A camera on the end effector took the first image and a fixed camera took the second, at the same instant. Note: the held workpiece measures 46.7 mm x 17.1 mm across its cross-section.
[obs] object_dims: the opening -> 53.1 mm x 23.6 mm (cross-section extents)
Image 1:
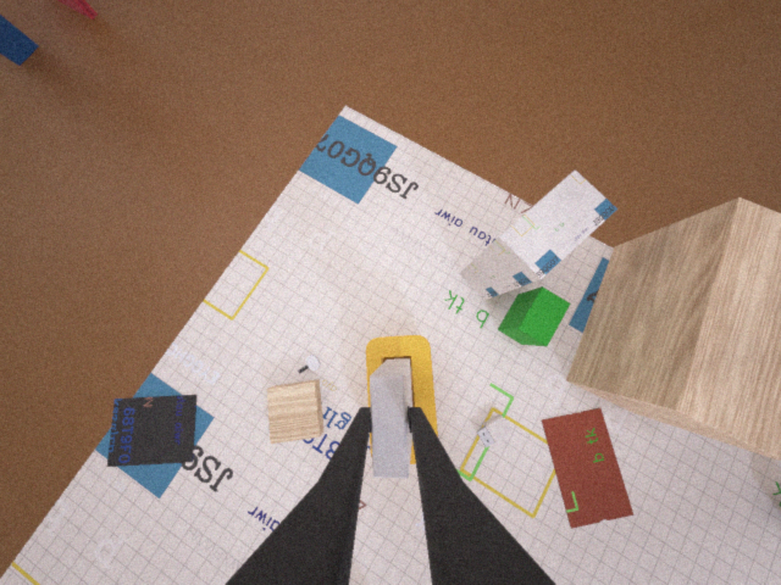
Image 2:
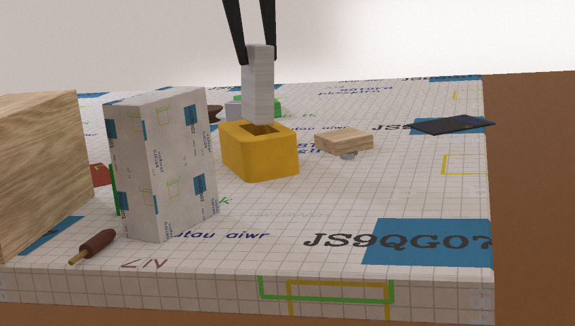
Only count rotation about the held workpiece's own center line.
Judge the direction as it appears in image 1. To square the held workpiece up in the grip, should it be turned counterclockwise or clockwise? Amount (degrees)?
clockwise, 3°

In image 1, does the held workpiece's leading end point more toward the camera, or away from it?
away
